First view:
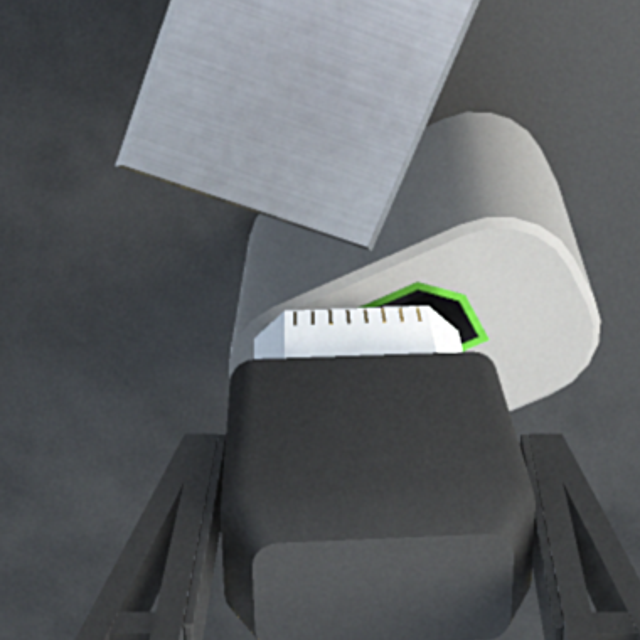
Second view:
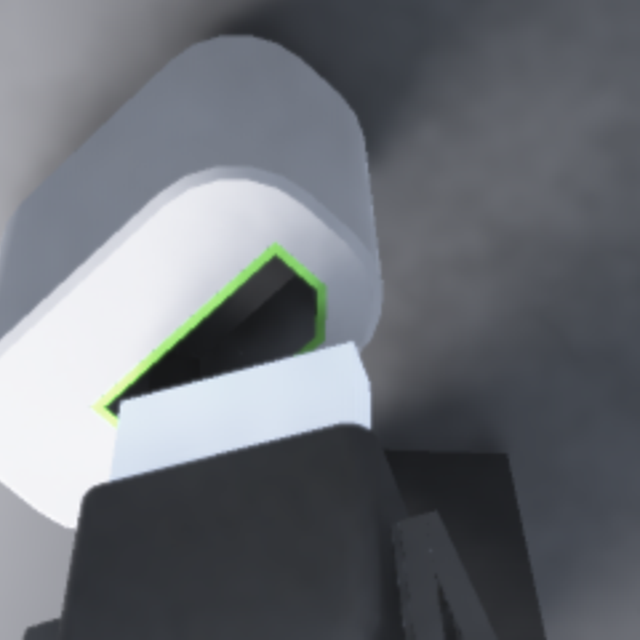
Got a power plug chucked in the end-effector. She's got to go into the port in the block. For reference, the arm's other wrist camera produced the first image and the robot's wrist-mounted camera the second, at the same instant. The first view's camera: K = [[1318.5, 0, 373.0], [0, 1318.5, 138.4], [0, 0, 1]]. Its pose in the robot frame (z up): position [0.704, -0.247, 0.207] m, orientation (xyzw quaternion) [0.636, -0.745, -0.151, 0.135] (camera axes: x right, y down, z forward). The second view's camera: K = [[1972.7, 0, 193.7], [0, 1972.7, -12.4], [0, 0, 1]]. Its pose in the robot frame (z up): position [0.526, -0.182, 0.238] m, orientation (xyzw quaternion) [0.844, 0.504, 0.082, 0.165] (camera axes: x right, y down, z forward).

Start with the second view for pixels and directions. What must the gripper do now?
Tilt the power plug's tail end 2 deg right and 4 deg closer to the camera, pivoting on its tip. Roll it 26 deg counterclockwise, as seen from its tail end. Move the power plug 3 mm left and 3 mm closer to the camera. Then slide it straight in.
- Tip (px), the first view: [356, 340]
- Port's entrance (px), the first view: [371, 346]
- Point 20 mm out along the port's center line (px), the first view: [373, 446]
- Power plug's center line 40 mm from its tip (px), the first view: [380, 557]
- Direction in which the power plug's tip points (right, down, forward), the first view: [-0.07, -0.34, 0.94]
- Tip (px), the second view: [250, 405]
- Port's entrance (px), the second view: [221, 360]
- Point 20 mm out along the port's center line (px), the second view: [218, 479]
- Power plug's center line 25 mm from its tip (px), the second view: [240, 583]
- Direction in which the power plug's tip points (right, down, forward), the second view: [0.06, -0.43, 0.90]
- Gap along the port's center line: 4 mm
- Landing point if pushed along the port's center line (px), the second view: [250, 382]
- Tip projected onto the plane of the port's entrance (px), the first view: [356, 322]
